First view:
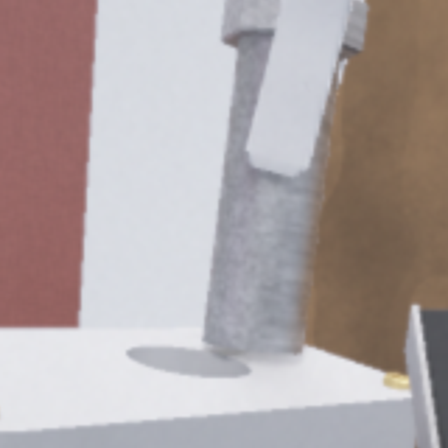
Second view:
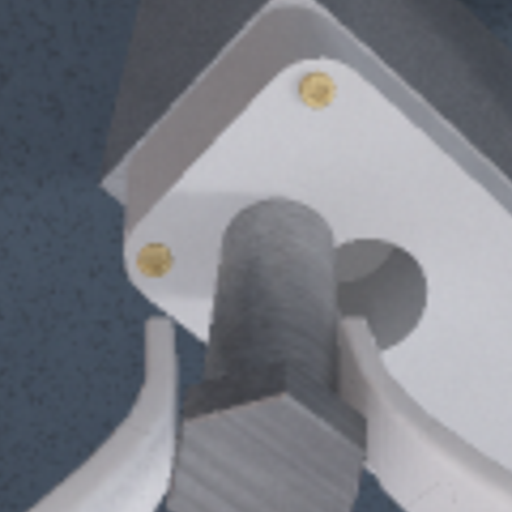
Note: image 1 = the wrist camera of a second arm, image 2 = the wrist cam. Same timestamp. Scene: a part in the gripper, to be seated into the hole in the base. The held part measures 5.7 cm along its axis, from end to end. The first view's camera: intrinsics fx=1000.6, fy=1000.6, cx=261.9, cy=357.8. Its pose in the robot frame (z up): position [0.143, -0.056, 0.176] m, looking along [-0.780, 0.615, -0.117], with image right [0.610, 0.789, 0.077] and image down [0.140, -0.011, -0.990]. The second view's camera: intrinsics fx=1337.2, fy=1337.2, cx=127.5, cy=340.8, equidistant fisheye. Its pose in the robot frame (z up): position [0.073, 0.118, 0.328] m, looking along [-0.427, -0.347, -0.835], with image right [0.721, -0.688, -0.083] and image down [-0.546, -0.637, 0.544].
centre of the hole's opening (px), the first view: [188, 361]
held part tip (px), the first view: [252, 347]
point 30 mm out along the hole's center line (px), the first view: [218, 163]
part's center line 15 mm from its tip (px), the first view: [263, 256]
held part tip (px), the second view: [278, 251]
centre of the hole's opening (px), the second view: [364, 298]
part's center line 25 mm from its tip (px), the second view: [273, 337]
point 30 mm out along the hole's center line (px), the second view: [398, 399]
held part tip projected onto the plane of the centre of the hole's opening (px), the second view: [277, 247]
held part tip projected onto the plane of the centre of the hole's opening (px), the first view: [251, 354]
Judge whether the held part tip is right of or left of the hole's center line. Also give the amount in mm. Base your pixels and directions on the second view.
10.2 mm left
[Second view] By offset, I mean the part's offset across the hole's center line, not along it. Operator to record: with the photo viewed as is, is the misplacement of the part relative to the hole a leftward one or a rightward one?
Leftward
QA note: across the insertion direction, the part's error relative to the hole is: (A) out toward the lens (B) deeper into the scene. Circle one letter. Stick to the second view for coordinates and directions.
A
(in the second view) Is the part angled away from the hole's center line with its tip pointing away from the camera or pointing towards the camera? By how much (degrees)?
0°
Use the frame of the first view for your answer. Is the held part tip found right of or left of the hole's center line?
right
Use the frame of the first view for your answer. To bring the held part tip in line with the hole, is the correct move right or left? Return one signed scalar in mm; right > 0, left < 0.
-9.6
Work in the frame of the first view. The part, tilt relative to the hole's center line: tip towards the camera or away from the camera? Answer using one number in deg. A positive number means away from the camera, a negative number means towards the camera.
-7
